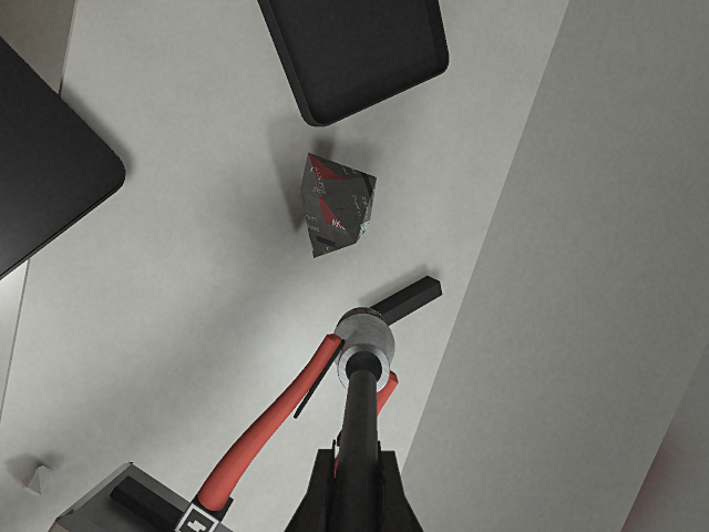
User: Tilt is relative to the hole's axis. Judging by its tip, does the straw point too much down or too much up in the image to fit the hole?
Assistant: up
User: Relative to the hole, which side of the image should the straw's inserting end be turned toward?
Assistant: Left
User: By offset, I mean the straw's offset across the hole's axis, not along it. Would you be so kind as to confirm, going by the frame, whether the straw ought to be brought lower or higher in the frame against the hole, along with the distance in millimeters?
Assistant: Higher, 2 mm
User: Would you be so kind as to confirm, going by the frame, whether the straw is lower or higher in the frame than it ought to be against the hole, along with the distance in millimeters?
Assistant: Lower, 2 mm
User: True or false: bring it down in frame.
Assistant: False
